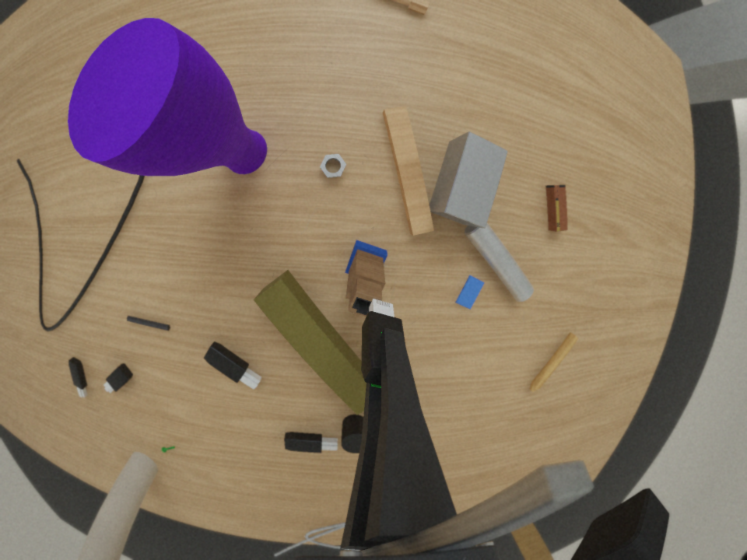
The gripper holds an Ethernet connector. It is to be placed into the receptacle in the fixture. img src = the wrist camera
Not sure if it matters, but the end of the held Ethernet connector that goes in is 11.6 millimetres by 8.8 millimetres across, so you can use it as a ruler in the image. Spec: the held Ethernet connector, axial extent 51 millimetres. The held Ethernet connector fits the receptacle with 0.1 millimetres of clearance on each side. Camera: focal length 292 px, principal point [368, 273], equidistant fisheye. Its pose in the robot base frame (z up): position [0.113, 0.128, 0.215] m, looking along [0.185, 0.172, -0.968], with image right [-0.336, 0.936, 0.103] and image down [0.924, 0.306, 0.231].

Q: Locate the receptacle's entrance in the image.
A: [365, 305]

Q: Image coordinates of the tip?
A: [380, 305]

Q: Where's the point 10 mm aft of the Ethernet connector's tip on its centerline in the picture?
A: [381, 317]

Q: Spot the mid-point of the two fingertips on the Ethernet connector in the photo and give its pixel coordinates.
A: [384, 344]

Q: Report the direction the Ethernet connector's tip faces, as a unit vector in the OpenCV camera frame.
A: [0.00, -0.51, 0.86]

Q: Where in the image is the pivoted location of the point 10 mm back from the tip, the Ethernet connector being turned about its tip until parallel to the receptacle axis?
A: [381, 316]

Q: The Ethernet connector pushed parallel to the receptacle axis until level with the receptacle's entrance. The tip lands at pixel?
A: [380, 298]

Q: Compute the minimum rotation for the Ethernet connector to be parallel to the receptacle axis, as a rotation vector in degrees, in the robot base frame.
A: [1, -1, 0]

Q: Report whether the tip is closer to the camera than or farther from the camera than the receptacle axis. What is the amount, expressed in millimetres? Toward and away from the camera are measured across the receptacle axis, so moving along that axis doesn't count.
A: 5.2 mm closer

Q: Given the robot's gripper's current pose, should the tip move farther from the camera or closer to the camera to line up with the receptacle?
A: farther

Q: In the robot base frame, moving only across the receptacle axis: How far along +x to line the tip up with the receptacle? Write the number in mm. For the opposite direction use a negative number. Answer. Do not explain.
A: 7.9

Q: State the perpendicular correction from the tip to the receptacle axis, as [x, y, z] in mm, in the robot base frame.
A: [7.9, -6.4, -2.4]

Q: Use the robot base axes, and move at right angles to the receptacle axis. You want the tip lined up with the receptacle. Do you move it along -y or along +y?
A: -y
